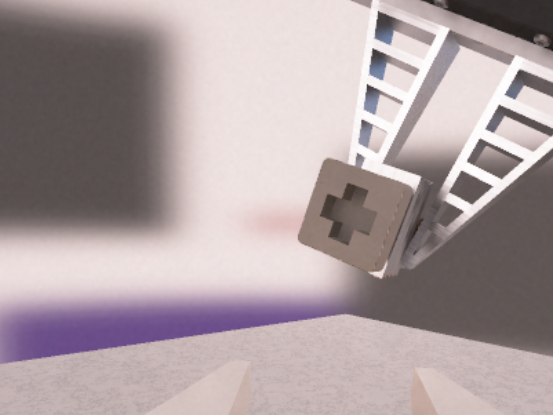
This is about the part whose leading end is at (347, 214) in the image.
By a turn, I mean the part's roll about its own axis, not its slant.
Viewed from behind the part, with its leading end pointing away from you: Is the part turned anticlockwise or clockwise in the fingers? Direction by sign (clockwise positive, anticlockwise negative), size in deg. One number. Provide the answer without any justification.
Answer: 9

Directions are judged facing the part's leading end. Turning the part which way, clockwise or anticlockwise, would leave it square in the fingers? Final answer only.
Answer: clockwise

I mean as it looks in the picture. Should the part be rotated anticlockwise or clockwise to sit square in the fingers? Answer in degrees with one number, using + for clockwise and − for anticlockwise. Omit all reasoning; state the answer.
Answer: 9
